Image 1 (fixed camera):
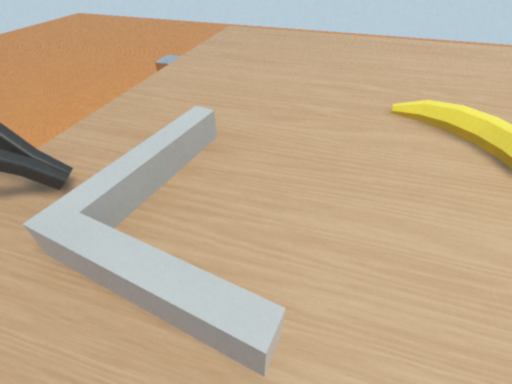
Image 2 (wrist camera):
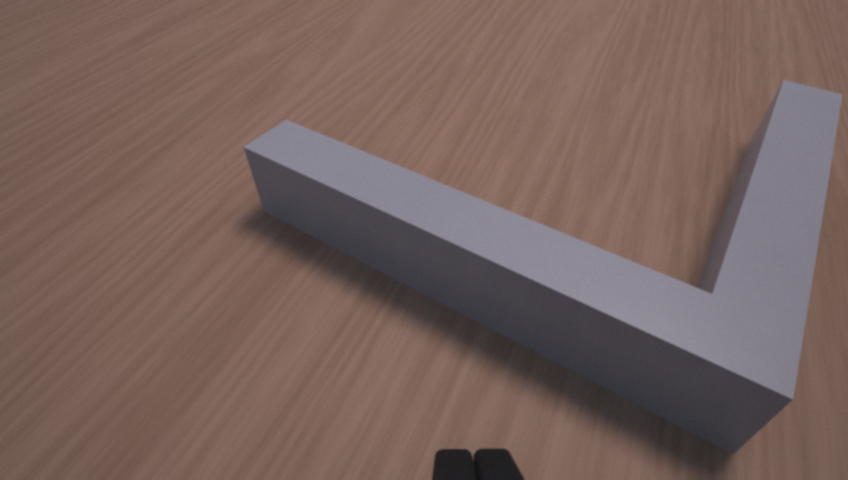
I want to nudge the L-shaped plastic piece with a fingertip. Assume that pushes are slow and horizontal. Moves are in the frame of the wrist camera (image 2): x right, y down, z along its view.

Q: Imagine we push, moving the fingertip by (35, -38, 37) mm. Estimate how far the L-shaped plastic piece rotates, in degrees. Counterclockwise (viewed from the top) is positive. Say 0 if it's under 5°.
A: 0

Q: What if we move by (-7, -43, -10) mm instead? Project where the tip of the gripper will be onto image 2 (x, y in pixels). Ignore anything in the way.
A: (440, 274)

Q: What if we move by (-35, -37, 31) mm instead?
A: (335, 288)

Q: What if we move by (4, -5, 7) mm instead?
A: (486, 440)

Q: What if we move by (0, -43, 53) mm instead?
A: (456, 260)

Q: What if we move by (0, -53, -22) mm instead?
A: (485, 223)
